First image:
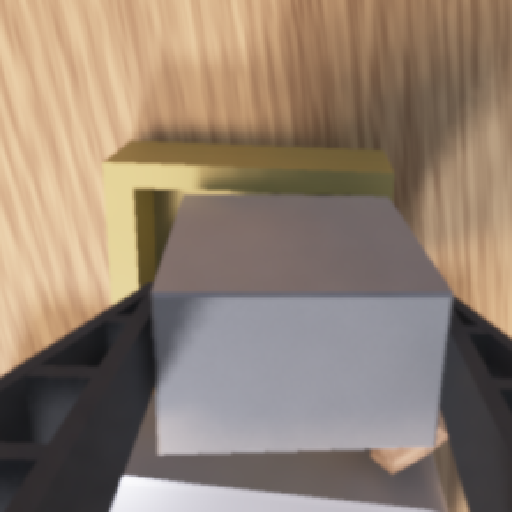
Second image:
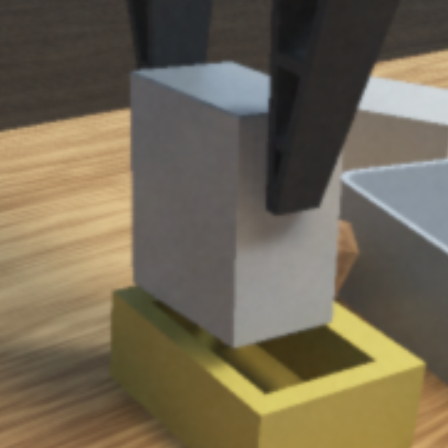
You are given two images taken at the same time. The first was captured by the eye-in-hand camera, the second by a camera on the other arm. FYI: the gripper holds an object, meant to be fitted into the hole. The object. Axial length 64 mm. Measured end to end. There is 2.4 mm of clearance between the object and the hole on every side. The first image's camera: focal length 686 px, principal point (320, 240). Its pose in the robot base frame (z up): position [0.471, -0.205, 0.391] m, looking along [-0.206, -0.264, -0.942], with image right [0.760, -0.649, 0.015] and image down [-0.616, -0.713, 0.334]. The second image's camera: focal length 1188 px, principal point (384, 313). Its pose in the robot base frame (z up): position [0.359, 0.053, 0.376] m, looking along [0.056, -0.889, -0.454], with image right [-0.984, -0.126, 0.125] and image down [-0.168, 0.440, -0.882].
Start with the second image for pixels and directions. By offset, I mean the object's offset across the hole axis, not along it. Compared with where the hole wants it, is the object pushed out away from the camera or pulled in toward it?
Pushed out
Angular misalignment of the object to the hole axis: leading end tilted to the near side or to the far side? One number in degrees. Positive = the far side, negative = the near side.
-4
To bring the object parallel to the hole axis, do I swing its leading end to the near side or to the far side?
far side
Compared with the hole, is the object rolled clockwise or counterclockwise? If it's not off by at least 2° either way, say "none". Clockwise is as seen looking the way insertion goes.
none
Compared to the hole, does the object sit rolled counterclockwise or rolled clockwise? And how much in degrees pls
0°
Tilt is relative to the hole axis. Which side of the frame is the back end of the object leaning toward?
Left
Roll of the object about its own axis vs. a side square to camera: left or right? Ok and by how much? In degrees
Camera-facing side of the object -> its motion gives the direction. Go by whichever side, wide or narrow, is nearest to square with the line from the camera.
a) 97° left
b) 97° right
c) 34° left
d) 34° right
d
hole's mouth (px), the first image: (242, 257)
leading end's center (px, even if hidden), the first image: (285, 253)
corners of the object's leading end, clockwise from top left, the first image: (186, 195), (384, 198), (376, 307), (189, 307)
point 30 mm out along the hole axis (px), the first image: (230, 303)
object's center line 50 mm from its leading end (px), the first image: (297, 340)
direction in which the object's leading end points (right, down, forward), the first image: [-0.10, -0.34, 0.94]
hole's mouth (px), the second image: (261, 330)
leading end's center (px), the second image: (230, 303)
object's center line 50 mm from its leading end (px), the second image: (233, 137)
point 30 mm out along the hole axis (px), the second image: (270, 236)
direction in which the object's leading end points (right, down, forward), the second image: [-0.07, 0.91, 0.40]
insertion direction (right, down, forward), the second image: [-0.12, 0.88, 0.45]
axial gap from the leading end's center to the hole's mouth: 3.9 mm
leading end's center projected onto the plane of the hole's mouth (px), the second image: (229, 315)
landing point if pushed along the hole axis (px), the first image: (286, 248)
